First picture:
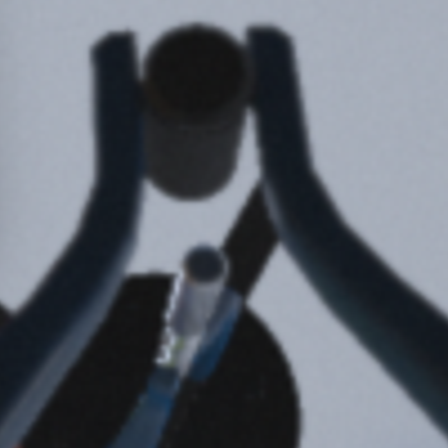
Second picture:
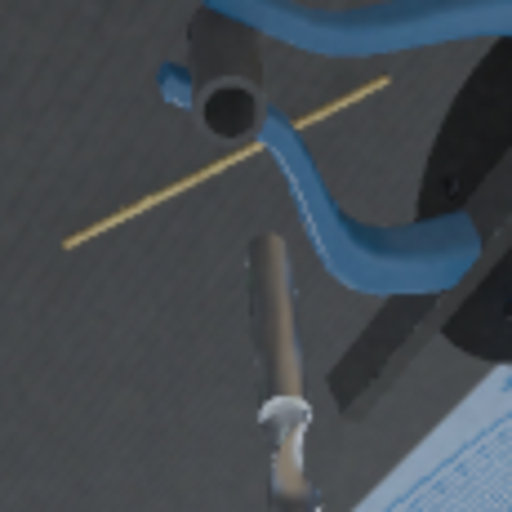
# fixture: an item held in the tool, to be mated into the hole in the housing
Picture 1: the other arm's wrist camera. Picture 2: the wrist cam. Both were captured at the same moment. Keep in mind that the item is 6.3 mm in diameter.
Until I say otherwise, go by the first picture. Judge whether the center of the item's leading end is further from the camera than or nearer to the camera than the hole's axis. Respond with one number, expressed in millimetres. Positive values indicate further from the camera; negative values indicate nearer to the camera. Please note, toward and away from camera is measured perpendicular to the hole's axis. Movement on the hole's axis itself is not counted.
-5.2
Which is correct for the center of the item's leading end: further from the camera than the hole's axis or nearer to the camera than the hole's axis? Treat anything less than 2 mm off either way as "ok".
nearer
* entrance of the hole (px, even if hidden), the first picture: (189, 155)
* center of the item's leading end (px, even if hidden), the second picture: (267, 251)
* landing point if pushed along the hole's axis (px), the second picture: (254, 144)
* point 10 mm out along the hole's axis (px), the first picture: (186, 184)
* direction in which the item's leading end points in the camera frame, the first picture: [-0.01, -0.37, -0.93]
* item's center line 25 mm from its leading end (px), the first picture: (191, 305)
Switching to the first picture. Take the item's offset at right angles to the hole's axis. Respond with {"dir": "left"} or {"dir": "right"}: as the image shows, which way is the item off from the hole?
{"dir": "right"}
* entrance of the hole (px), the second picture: (230, 112)
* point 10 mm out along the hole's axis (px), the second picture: (234, 149)
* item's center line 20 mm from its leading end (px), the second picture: (276, 339)
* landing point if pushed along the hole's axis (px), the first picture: (216, 203)
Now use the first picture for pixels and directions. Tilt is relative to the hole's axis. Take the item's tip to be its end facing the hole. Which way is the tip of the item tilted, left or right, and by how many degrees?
Right, 2 degrees
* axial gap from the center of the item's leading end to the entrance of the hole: 26.9 mm
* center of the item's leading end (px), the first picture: (205, 266)
